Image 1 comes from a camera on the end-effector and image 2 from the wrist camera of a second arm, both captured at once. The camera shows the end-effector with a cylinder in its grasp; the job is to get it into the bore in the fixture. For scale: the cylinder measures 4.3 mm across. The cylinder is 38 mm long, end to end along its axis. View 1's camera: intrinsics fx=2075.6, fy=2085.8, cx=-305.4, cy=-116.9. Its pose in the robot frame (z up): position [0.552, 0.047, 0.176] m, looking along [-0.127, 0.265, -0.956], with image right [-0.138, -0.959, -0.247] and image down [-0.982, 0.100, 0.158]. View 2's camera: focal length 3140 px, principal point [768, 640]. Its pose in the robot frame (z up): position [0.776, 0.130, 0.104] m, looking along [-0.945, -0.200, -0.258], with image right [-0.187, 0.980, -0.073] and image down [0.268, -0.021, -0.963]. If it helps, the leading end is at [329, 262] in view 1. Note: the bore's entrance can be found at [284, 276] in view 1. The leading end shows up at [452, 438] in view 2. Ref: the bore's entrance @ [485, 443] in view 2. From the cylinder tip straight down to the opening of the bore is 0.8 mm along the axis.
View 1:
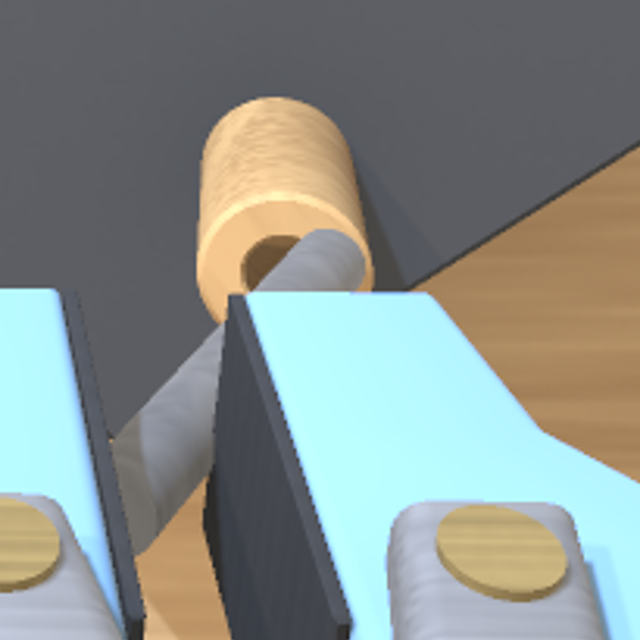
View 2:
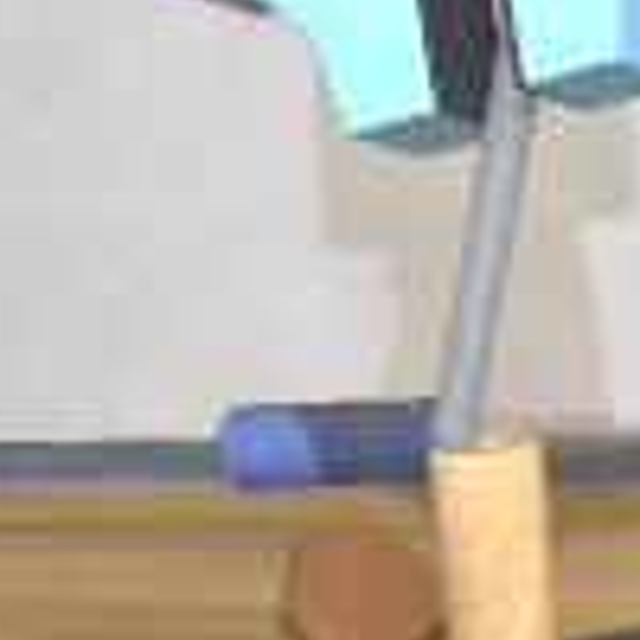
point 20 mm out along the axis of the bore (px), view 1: [293, 406]
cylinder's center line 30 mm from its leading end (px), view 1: [168, 448]
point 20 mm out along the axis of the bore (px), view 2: [463, 223]
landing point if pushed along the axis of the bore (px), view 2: [453, 446]
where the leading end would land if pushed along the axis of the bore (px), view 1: [329, 258]

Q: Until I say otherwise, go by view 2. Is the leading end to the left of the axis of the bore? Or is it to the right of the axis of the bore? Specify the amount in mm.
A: left, 2.9 mm

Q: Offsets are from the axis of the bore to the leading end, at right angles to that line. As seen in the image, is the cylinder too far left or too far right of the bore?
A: Too far left

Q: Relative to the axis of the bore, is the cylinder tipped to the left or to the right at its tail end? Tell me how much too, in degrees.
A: right, 15°

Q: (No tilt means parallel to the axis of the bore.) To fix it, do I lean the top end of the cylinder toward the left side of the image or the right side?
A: Left side

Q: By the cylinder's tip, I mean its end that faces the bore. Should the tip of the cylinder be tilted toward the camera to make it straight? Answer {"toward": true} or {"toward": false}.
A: {"toward": true}

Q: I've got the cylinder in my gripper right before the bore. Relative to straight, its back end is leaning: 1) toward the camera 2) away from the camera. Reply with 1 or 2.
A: 1

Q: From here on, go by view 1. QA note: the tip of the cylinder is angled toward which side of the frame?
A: Right

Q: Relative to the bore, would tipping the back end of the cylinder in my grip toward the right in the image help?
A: Yes
